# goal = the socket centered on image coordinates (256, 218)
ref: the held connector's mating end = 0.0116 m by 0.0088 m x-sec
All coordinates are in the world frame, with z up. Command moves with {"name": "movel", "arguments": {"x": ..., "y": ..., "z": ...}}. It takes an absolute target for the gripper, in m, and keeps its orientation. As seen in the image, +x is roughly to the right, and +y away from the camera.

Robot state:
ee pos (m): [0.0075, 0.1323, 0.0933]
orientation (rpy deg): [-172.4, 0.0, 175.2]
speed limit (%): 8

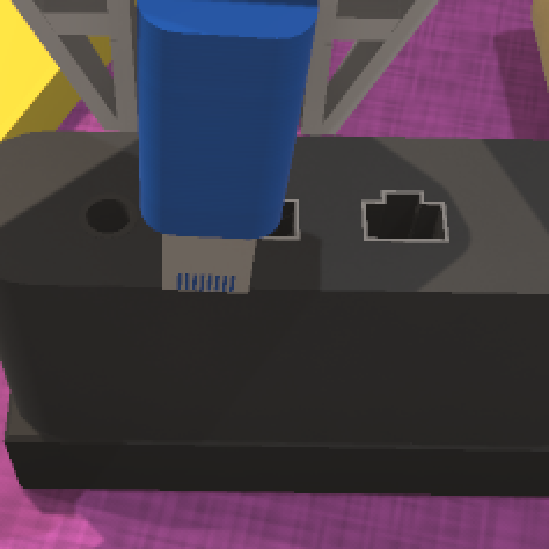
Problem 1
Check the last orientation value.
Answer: [-172.4, 0.0, 175.2]
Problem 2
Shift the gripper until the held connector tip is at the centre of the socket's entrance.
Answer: {"name": "movel", "arguments": {"x": 0.0172, "y": 0.1552, "z": 0.0788}}
